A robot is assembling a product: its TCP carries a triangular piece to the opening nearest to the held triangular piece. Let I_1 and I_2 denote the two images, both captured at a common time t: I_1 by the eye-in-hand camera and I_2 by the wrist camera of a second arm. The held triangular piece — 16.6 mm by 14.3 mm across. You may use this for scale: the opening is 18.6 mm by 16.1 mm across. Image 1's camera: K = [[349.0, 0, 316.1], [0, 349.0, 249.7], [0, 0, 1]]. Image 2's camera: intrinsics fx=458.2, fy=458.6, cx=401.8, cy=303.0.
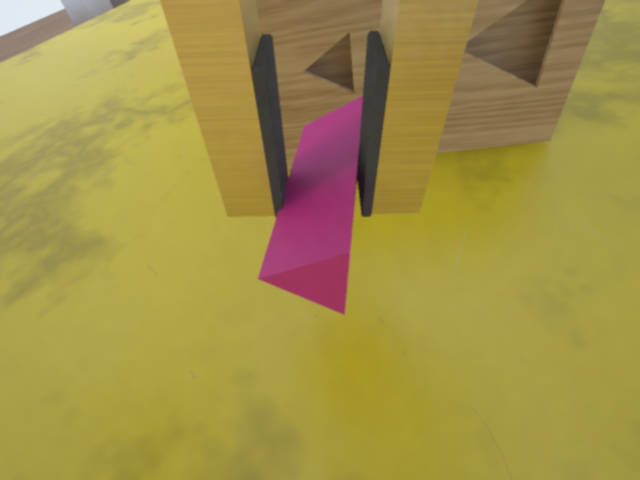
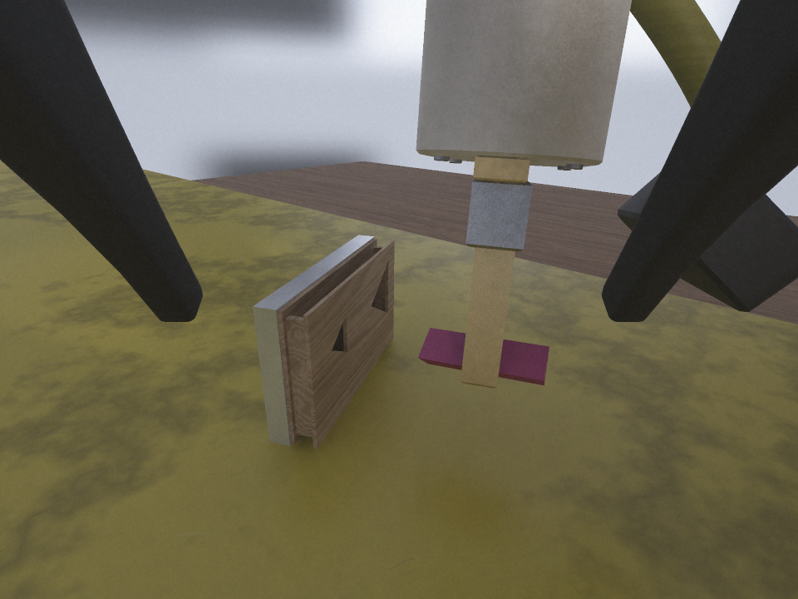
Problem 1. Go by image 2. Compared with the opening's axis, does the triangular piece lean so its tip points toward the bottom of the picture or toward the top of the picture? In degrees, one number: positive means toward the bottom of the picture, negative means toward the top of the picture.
-1
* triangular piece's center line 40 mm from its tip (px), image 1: [322, 245]

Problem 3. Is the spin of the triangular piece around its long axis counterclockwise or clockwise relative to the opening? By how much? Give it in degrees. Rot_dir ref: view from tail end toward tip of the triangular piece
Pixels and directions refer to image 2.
clockwise, 8 degrees

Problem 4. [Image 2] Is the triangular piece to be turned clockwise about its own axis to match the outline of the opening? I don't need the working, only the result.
no
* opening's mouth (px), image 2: [342, 339]
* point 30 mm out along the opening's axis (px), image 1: [334, 115]

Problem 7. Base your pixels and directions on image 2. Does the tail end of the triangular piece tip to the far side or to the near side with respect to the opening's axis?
near side

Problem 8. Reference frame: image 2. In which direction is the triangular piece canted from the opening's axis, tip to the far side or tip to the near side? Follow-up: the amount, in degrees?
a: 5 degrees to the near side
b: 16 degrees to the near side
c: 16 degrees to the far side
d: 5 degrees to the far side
d
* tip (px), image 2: [425, 349]
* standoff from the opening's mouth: 0.0369 m
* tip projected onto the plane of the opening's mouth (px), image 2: [343, 336]
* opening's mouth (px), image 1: [335, 67]

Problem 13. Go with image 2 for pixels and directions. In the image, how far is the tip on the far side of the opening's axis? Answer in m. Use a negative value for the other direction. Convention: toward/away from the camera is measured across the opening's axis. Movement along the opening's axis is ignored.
0.0016

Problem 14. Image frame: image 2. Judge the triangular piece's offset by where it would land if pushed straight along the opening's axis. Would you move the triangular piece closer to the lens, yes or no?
Yes

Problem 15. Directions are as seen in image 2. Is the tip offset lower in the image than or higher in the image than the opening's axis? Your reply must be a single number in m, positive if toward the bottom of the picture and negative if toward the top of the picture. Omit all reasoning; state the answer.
-0.0012

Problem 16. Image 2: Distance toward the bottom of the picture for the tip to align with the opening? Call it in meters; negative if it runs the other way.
0.0012
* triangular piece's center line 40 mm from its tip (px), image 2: [523, 366]
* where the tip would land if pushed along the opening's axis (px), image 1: [341, 65]
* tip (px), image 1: [342, 127]

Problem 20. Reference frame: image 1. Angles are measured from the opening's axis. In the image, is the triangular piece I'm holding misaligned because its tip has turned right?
Yes
